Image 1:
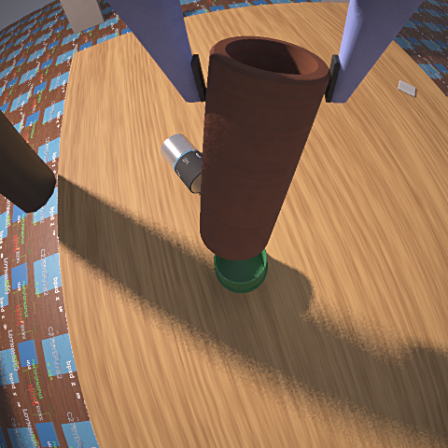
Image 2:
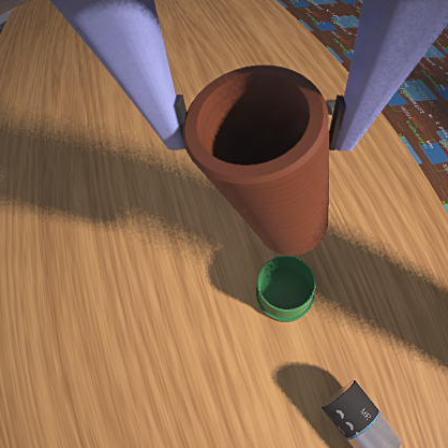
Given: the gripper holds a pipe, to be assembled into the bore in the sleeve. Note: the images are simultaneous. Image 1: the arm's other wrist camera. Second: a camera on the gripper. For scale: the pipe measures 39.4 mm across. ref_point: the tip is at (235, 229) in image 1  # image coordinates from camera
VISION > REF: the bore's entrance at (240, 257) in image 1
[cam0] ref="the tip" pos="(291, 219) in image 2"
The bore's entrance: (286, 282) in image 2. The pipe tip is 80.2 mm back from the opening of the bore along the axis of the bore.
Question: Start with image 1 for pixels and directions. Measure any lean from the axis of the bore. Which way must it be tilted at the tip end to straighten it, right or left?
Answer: right
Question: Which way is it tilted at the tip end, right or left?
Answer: left
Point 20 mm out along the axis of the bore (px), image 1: (239, 249)
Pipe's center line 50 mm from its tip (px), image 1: (248, 162)
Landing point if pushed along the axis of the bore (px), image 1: (239, 268)
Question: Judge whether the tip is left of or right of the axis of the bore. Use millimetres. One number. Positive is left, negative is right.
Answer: 1.4
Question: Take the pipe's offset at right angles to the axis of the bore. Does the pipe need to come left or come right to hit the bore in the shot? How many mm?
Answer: Right, 1.4 mm
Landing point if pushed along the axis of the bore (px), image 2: (286, 271)
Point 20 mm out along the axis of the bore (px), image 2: (287, 273)
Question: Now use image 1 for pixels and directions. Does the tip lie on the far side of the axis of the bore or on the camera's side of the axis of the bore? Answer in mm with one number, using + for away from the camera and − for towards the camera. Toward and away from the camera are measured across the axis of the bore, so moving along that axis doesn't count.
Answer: -8.8
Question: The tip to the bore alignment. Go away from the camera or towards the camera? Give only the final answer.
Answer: Away
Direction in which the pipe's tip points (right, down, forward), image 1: [-0.16, 0.50, 0.85]
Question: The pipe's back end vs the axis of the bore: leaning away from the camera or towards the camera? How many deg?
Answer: Away, 11 degrees
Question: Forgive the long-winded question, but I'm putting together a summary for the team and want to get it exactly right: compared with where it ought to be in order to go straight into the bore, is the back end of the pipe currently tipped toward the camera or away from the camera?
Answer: Away
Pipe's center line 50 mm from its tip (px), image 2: (278, 184)
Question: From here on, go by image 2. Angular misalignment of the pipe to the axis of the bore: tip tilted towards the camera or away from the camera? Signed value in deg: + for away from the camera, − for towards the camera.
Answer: 13
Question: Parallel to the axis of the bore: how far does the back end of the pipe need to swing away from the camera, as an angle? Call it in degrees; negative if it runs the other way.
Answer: 13
